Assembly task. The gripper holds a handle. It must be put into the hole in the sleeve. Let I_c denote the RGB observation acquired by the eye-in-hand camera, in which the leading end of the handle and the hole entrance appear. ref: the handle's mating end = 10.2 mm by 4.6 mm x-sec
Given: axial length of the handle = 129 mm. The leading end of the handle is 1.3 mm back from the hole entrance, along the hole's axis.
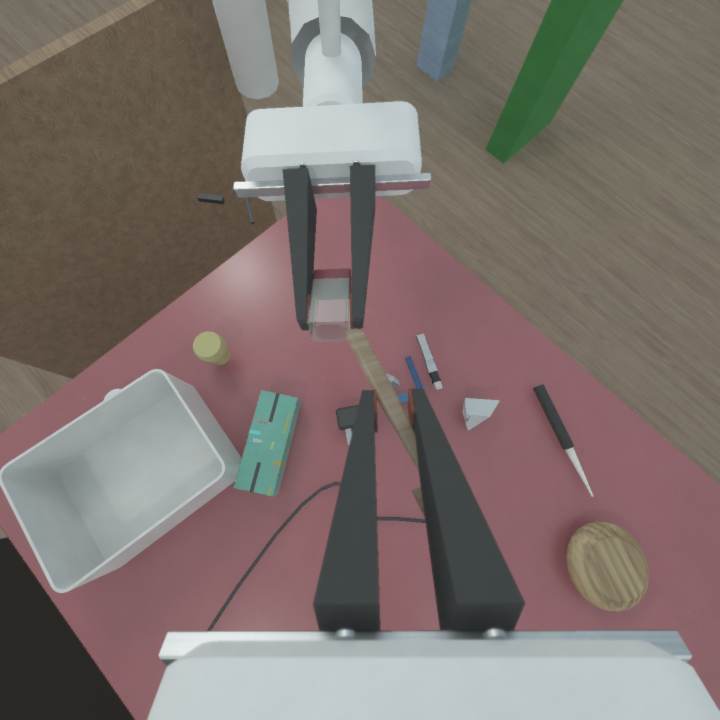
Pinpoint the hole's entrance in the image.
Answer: (330, 332)
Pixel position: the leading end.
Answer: (352, 330)
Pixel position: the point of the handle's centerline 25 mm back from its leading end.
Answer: (370, 364)
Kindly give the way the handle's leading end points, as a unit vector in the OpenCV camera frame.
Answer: [-0.38, -0.75, 0.55]
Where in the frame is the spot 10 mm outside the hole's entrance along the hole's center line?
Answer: (329, 345)
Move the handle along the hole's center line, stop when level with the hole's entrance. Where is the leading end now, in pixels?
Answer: (352, 329)
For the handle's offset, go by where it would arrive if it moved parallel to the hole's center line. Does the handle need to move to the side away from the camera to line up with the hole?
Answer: Yes
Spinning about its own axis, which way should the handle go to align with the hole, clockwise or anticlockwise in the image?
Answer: It should go anticlockwise.
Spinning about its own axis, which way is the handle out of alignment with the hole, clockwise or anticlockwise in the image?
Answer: It's out clockwise.
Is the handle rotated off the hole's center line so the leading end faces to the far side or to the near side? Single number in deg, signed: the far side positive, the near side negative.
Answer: 0
